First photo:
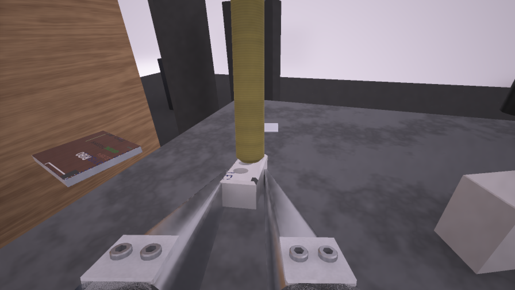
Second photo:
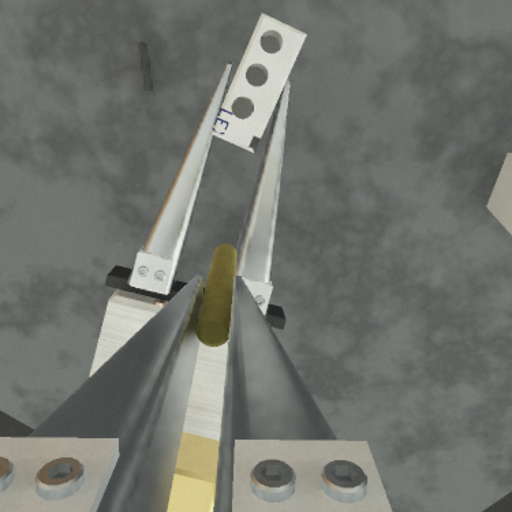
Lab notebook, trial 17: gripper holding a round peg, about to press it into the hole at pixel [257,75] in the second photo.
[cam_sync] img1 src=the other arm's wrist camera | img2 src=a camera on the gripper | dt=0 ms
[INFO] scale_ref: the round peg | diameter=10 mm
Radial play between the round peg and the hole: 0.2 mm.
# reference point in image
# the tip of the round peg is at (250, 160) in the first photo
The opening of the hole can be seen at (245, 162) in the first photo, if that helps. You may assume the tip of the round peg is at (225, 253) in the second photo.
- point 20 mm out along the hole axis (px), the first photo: (245, 136)
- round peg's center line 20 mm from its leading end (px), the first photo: (249, 102)
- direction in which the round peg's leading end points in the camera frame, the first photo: [0.00, 0.96, 0.26]
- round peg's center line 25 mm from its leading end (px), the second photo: (222, 272)
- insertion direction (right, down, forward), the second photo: [-0.03, -0.16, 0.99]
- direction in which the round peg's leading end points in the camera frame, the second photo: [-0.01, -0.17, 0.99]
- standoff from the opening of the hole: 28.2 mm
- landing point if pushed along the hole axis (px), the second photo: (226, 238)
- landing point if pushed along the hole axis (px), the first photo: (250, 229)
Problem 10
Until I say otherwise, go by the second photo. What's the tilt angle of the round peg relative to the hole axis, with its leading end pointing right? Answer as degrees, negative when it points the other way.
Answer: 1
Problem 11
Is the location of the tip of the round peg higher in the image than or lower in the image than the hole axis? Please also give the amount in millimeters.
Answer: 76.3 mm lower
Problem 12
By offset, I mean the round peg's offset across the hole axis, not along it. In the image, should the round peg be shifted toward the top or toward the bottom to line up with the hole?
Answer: Toward the top
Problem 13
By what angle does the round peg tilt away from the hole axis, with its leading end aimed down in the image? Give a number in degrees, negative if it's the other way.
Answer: -1
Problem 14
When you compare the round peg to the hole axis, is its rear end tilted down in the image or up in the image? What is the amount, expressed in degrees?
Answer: 1° down
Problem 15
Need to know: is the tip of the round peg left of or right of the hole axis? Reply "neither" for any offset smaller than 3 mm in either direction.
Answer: left
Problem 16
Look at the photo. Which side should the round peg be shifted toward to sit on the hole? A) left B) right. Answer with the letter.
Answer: B
